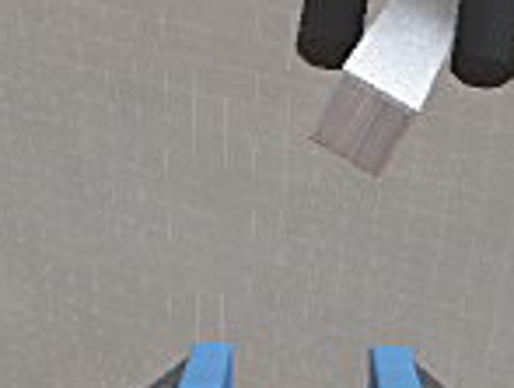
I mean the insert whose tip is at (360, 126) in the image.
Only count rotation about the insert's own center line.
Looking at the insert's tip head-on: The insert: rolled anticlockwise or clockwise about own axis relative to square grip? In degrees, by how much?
22.4° clockwise
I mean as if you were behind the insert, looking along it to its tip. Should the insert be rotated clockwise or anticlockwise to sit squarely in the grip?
clockwise
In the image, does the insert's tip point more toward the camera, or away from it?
toward
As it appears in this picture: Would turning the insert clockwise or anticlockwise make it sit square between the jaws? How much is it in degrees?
22.4° anticlockwise
